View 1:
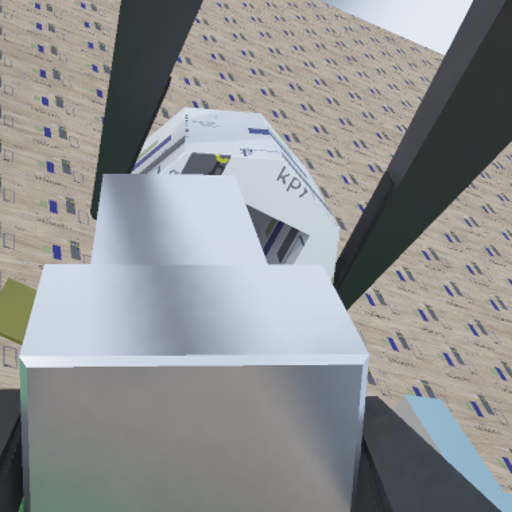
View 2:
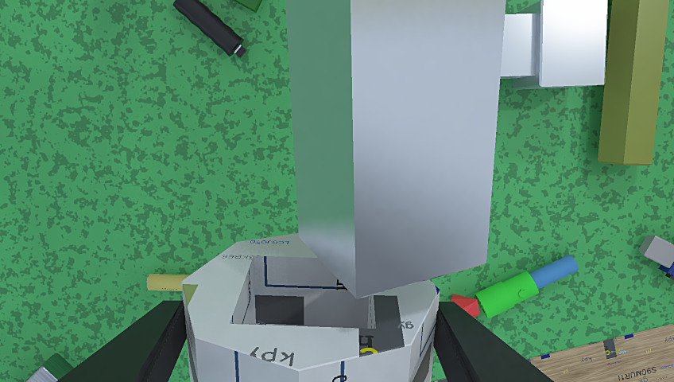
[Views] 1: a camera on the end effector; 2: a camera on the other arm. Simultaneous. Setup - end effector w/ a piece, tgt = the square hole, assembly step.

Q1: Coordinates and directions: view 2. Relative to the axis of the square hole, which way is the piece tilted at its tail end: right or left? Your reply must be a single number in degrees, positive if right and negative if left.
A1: -3
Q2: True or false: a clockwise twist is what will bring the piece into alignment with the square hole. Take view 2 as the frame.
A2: True
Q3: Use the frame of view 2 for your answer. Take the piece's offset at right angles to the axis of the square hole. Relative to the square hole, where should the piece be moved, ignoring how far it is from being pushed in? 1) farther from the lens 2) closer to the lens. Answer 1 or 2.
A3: 1
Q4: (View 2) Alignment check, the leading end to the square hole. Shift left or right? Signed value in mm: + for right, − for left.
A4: -19
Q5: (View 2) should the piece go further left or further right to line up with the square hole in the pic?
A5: further left
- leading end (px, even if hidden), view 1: (168, 235)
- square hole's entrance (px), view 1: (227, 261)
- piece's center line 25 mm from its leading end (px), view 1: (171, 271)
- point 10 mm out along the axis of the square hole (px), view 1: (229, 273)
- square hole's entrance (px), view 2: (307, 288)
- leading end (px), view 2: (386, 252)
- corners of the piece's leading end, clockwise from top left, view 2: (302, 240), (408, 216), (481, 265), (357, 299)
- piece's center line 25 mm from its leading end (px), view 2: (387, 150)
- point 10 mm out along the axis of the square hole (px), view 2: (307, 252)
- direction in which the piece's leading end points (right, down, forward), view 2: [0.03, 0.94, 0.35]
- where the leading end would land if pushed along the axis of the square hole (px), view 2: (384, 296)
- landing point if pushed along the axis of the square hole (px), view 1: (168, 221)
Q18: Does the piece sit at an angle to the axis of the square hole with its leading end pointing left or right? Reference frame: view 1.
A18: left
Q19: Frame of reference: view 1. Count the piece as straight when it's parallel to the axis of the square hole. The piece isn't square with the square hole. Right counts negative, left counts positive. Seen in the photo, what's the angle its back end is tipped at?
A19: -2°
